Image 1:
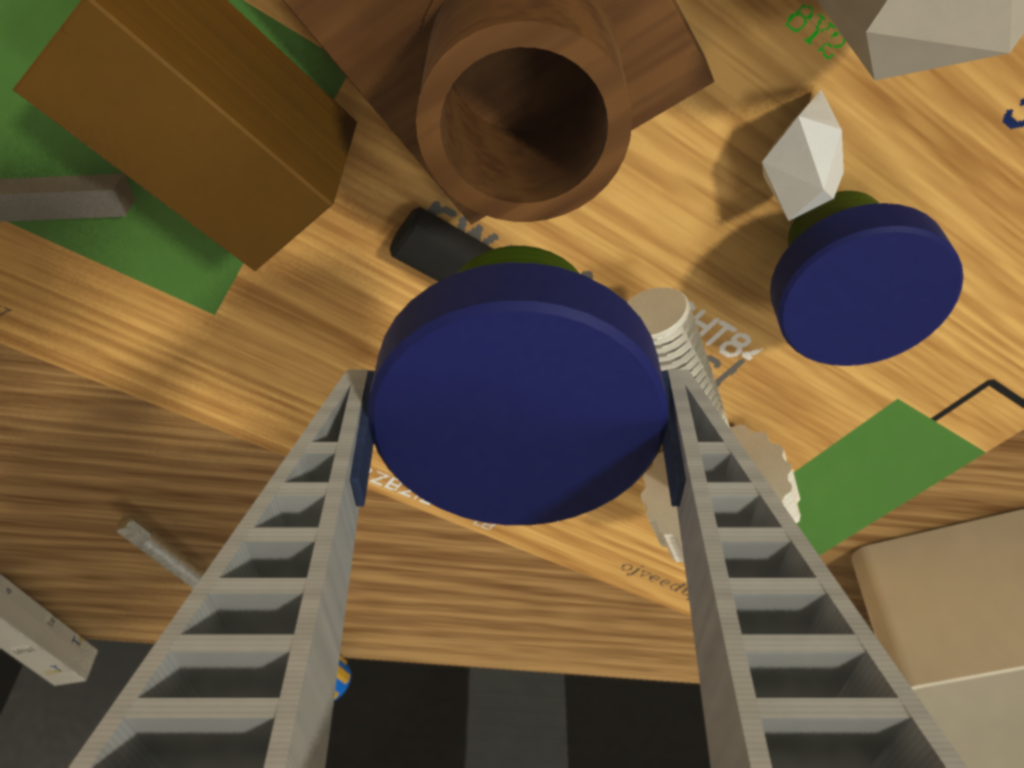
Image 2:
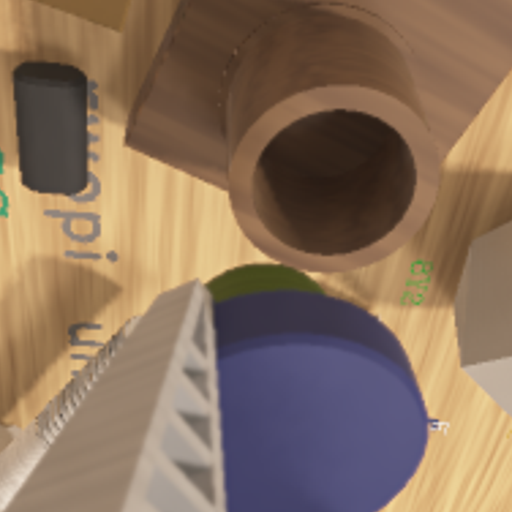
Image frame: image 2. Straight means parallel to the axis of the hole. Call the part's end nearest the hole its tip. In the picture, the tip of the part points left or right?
left
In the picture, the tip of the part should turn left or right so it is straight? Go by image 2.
right
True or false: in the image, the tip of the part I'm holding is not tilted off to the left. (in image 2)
False
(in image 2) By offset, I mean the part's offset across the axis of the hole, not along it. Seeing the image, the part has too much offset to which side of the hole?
The left
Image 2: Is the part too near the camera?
No
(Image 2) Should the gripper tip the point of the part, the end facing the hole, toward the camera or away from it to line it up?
Toward the camera
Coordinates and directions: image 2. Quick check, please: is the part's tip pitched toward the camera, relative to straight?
No
